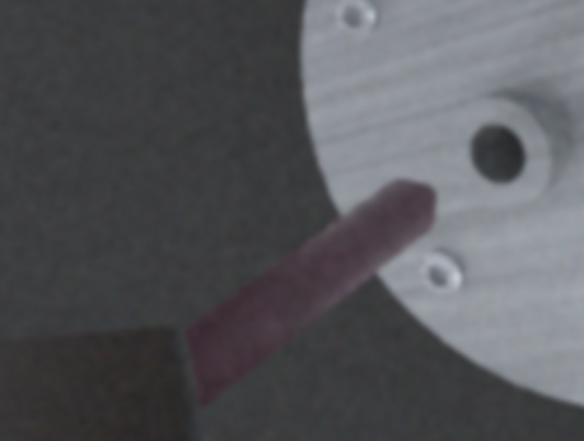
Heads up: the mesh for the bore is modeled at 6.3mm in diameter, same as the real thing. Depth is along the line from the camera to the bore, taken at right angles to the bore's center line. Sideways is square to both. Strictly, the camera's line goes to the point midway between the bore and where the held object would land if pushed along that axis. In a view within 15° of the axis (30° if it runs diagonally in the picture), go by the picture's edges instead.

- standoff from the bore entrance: 11.6 mm
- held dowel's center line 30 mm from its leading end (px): (244, 330)
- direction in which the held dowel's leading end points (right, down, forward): [0.66, -0.38, 0.65]
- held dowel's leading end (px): (427, 193)
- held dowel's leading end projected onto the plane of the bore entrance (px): (490, 163)
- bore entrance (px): (497, 154)

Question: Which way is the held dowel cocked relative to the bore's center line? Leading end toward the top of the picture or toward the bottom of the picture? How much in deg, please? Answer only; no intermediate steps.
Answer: up, 7.3°

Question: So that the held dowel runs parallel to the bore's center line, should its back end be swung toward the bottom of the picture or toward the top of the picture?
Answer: up
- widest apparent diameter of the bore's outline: 63 px
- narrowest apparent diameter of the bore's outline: 53 px

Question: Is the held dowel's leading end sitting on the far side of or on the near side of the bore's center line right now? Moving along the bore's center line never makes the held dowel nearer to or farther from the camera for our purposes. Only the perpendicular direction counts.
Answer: far side

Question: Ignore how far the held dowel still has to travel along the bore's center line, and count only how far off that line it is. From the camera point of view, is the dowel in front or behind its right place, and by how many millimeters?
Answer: Behind, 1.2 mm
